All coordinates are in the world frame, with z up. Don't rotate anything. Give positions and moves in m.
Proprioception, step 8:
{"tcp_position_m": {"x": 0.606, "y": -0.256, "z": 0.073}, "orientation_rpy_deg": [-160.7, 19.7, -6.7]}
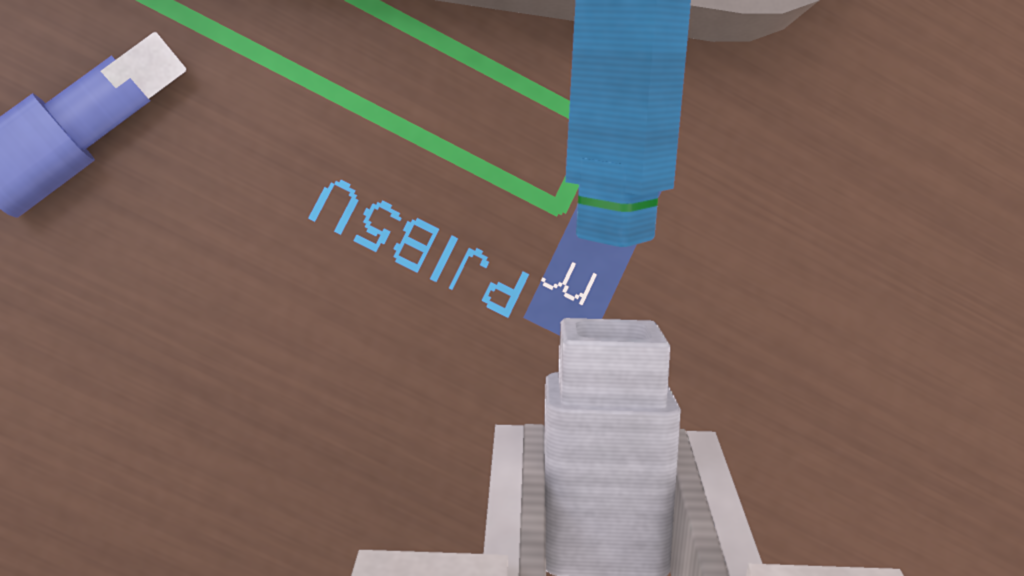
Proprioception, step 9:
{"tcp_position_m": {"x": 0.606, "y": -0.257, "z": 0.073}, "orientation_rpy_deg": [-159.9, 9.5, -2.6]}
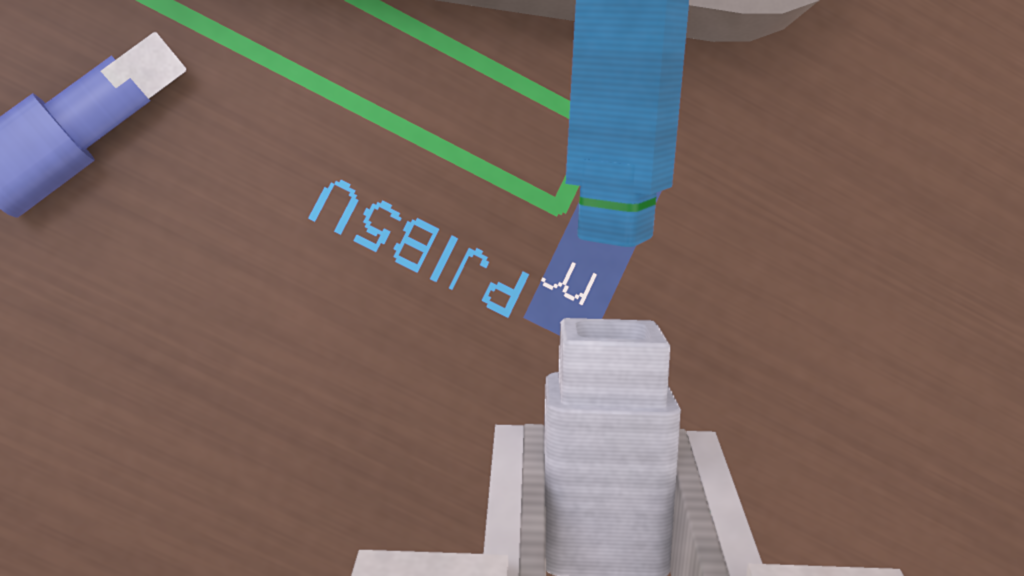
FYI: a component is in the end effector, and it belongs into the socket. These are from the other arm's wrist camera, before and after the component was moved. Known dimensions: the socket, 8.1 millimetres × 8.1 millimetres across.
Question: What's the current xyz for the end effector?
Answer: {"x": 0.606, "y": -0.257, "z": 0.073}
